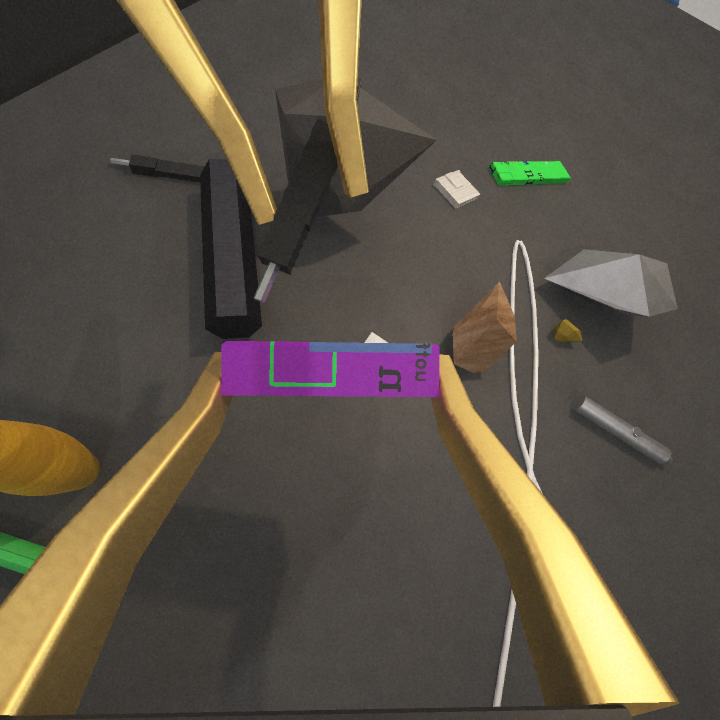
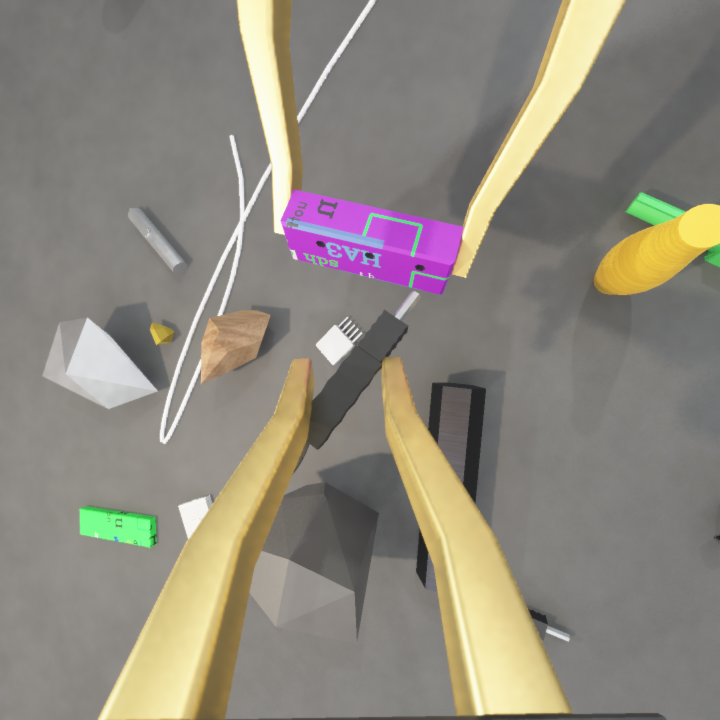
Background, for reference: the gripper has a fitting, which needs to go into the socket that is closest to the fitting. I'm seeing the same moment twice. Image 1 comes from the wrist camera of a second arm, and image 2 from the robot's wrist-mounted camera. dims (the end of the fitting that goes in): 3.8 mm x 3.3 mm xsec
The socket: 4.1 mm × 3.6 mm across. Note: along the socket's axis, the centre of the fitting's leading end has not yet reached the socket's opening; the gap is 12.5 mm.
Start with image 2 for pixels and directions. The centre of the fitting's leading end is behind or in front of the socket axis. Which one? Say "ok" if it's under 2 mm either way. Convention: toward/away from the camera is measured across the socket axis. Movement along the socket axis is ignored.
in front

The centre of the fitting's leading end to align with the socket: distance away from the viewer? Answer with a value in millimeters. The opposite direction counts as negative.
3

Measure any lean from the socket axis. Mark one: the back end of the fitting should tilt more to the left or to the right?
right

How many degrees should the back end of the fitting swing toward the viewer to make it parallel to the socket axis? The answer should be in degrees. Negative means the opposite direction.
7.0

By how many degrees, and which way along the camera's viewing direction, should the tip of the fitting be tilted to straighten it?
7.0° away from the camera

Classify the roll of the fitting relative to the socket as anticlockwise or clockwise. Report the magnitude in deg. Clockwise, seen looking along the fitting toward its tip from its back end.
Can't tell exactly from this view: probably between 24.0° clockwise and 15.0° anticlockwise. A closer look or another angle would help.

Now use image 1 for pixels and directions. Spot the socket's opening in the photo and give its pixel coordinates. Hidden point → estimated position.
(265, 342)

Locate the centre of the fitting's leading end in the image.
(258, 300)

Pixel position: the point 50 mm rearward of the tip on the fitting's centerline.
(320, 158)

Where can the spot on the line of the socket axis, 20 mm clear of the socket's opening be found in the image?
(265, 277)

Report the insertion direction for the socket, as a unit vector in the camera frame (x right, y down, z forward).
[-0.01, 1.00, 0.01]

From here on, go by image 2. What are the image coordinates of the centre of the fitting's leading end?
(416, 294)

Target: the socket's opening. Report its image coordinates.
(420, 267)

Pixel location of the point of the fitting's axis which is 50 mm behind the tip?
(326, 411)

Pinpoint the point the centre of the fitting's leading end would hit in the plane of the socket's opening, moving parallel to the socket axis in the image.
(424, 264)

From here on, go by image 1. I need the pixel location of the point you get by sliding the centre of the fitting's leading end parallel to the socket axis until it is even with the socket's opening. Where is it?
(258, 341)
